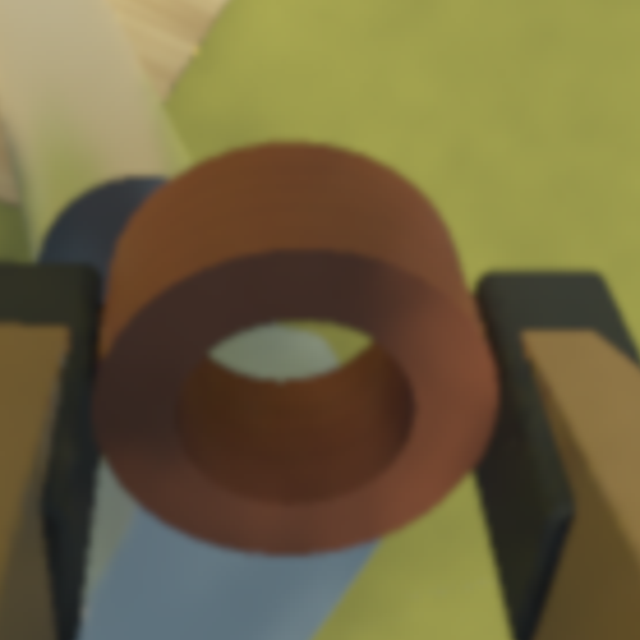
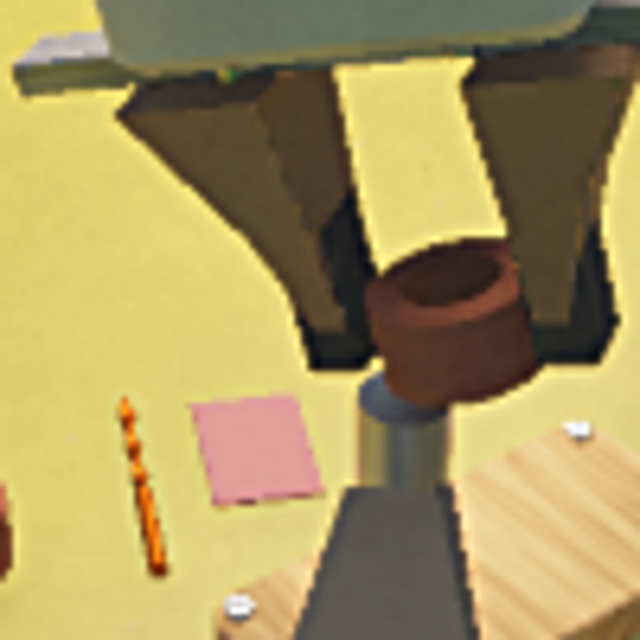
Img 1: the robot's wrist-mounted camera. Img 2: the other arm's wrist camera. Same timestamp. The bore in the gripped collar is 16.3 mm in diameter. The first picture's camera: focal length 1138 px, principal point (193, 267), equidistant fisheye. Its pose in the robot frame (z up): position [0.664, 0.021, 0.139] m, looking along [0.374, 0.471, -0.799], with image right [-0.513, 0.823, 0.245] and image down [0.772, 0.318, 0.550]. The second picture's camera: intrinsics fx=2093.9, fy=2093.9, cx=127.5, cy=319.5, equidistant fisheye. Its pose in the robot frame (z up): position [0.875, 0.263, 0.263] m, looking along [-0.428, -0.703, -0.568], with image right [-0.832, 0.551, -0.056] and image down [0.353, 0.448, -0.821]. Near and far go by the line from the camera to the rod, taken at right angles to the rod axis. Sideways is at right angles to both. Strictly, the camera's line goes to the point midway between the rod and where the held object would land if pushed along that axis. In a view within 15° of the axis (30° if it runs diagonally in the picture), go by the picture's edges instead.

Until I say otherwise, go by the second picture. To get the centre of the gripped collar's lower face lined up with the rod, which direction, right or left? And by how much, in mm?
10 mm left
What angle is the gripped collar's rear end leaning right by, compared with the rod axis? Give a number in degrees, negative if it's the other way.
-14
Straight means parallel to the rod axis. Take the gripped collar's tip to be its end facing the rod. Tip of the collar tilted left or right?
Right
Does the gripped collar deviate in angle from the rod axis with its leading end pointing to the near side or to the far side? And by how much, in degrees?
6° to the near side
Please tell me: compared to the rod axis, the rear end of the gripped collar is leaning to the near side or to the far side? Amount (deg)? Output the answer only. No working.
6° to the far side
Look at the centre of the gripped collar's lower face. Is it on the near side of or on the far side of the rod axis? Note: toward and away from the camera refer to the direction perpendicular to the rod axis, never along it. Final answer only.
near side
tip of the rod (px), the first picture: (132, 258)
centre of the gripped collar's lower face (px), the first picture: (286, 297)
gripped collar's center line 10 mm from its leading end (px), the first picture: (292, 378)
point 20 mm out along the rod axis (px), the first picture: (191, 417)
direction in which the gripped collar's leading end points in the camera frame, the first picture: [0.02, -0.55, 0.84]
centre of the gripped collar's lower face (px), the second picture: (470, 360)
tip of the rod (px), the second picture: (405, 396)
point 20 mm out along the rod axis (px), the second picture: (408, 291)
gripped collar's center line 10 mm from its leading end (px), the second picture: (457, 305)
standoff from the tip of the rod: 9 mm
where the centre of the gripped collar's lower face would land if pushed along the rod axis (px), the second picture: (468, 407)
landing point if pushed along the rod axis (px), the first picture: (252, 235)
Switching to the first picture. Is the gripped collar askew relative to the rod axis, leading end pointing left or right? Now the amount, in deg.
14° right
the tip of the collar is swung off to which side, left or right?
right
